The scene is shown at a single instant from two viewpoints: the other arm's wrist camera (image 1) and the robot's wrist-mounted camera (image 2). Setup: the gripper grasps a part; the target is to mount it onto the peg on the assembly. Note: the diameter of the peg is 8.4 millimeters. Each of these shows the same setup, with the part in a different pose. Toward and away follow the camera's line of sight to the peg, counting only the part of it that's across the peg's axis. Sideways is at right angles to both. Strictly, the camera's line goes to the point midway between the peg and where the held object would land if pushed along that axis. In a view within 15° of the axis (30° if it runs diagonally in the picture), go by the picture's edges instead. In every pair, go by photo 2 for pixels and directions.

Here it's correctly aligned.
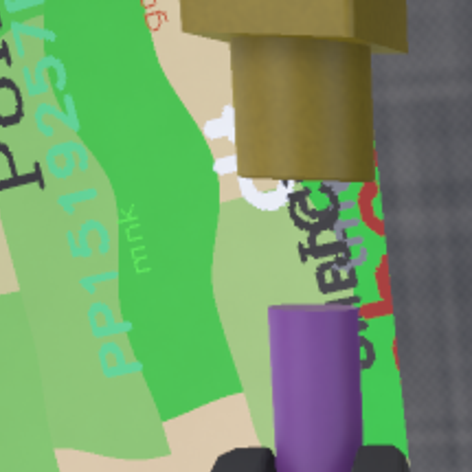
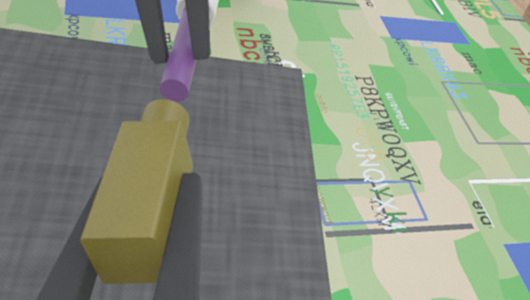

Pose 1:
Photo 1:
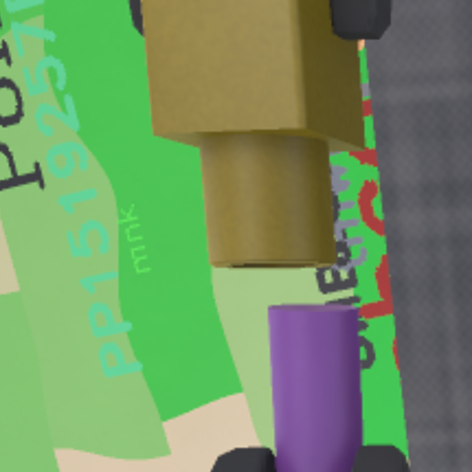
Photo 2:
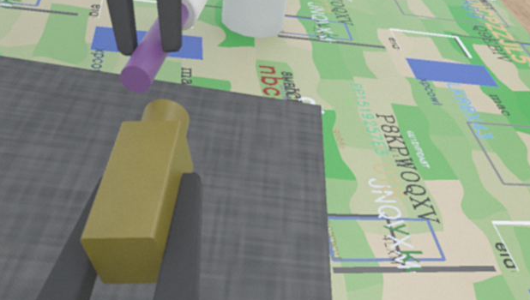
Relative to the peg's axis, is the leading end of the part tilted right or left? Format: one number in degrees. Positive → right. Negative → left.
-7
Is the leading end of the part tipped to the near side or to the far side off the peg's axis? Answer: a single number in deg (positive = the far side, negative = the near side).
-3
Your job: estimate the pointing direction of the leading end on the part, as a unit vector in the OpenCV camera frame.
[-0.03, -0.73, 0.68]
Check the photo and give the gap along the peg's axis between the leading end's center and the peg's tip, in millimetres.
3
